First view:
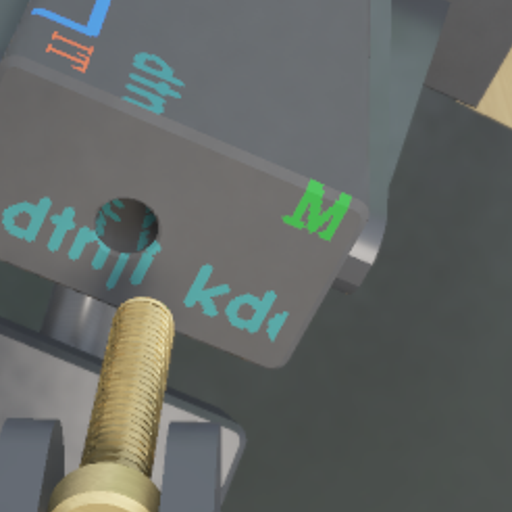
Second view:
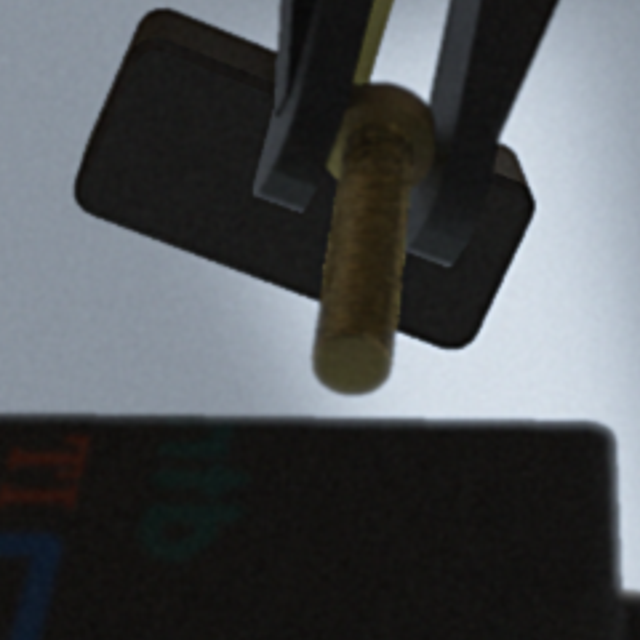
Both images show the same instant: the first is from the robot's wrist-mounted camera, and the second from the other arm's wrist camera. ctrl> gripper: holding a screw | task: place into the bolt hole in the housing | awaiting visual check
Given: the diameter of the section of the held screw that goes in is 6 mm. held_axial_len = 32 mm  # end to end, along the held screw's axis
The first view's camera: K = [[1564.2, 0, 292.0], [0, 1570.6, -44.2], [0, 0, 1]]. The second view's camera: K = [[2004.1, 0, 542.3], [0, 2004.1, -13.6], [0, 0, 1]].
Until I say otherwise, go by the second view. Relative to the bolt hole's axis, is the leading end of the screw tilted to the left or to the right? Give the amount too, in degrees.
Left, 0.5°
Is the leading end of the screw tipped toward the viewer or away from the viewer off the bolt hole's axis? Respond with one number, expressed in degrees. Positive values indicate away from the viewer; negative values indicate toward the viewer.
-5.2
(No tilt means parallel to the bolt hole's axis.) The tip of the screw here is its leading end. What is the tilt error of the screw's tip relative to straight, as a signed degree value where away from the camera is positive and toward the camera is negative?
-5.2°
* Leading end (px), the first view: (143, 323)
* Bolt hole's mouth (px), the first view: (125, 228)
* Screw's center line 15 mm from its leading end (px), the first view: (125, 417)
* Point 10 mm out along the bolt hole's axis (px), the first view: (110, 285)
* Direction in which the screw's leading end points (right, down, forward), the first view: [0.01, -0.32, 0.95]
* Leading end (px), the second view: (351, 366)
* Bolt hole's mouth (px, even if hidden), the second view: (274, 516)
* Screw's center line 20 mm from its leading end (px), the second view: (372, 203)
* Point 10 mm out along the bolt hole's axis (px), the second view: (290, 403)
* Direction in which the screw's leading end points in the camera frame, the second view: [0.00, 0.49, -0.87]
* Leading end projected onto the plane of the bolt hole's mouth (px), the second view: (334, 520)
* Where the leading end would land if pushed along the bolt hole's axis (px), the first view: (161, 240)
